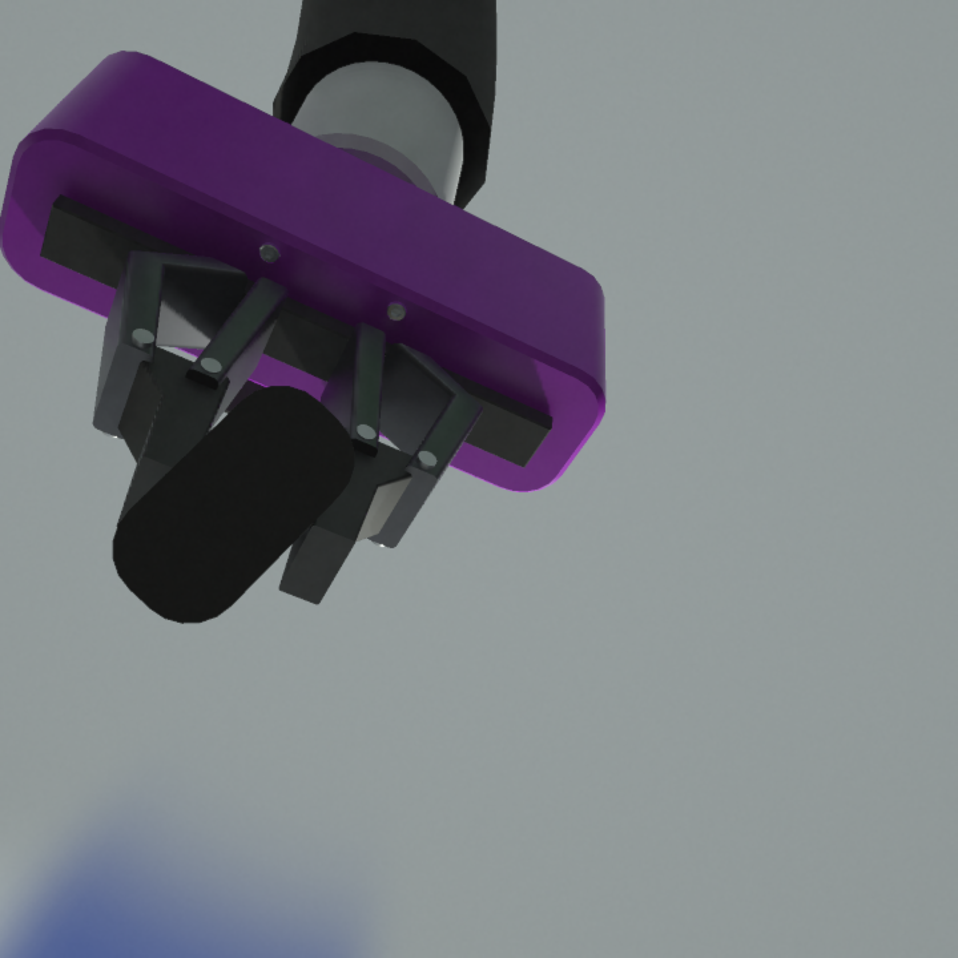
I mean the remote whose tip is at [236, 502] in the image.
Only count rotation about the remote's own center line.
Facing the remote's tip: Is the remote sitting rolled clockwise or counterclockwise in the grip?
Clockwise

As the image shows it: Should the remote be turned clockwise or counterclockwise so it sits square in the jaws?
Counterclockwise
